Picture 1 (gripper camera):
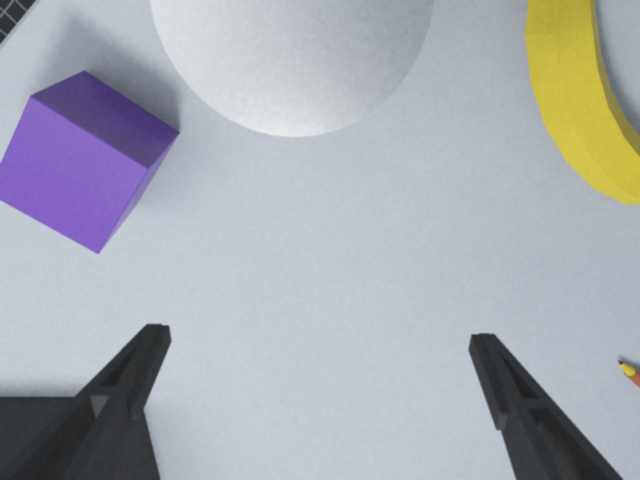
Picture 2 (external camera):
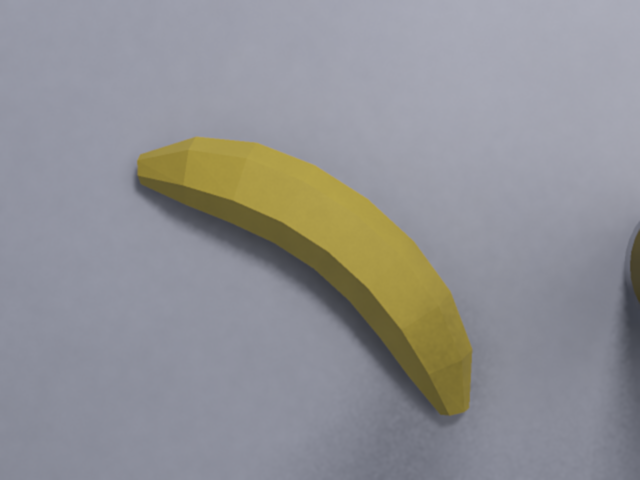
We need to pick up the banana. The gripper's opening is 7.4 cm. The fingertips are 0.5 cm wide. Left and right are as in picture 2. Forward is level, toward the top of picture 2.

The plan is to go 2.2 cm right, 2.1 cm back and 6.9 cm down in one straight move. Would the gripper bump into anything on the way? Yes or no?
No
